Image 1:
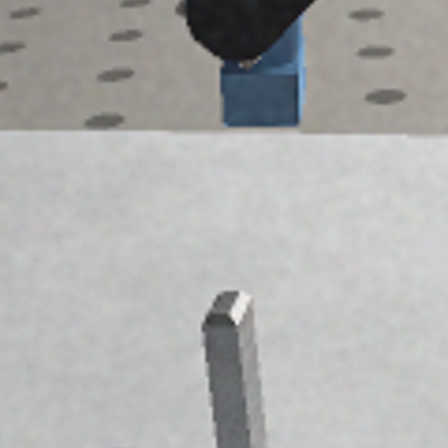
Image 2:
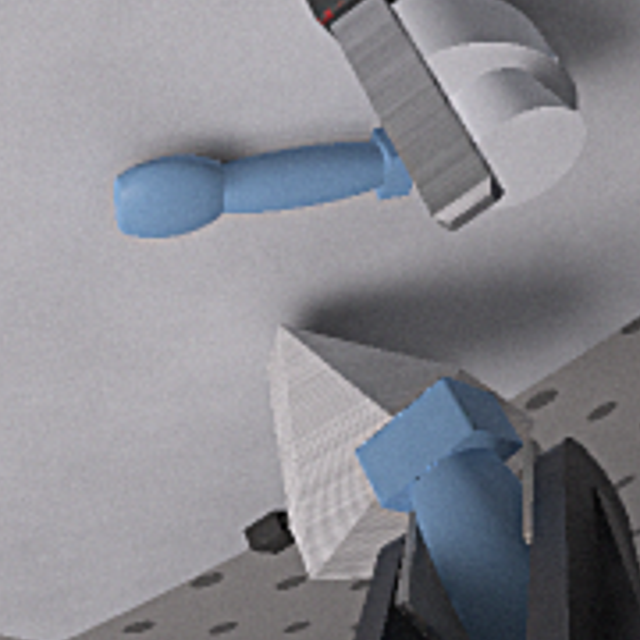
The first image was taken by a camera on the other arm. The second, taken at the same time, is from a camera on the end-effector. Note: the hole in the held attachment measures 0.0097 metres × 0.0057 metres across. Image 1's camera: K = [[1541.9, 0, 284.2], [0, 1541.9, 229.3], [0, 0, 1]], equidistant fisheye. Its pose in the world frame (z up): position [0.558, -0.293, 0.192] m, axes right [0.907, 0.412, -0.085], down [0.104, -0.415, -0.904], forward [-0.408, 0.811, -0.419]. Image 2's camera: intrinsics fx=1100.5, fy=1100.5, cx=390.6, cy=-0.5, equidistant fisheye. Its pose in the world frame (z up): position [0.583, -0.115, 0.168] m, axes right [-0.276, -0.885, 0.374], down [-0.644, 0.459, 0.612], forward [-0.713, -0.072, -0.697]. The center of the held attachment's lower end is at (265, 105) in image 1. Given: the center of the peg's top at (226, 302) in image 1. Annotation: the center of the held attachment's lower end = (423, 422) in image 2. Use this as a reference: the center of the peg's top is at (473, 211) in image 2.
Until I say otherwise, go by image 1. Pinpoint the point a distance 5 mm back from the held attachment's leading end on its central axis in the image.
(263, 74)

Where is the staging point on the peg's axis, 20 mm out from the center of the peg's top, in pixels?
(211, 173)

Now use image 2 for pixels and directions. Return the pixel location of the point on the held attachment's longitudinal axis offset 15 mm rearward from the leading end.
(480, 523)

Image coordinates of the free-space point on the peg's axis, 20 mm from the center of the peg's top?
(542, 331)

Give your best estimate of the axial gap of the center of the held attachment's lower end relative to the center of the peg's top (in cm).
2.35

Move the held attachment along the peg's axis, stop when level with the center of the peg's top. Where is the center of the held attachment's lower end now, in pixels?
(353, 273)

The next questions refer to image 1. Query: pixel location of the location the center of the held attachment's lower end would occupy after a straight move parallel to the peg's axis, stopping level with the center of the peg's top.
(279, 250)

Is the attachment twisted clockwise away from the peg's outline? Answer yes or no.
No

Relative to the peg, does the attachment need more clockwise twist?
Yes.

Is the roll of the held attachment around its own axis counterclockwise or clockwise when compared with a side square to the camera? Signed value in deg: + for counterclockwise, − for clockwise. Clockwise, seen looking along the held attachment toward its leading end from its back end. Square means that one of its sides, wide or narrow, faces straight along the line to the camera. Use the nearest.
-6

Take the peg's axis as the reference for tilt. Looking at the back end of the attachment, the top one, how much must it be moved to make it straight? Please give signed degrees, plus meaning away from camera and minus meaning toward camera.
+5°

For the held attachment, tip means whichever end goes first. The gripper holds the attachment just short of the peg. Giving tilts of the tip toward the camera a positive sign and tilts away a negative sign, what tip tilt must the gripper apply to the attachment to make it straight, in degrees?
+5°

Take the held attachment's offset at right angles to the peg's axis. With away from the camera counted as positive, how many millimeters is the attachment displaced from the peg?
15.3 mm

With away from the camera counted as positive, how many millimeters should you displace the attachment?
-15.3 mm

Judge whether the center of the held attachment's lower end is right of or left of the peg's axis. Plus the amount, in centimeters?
0.86 cm right
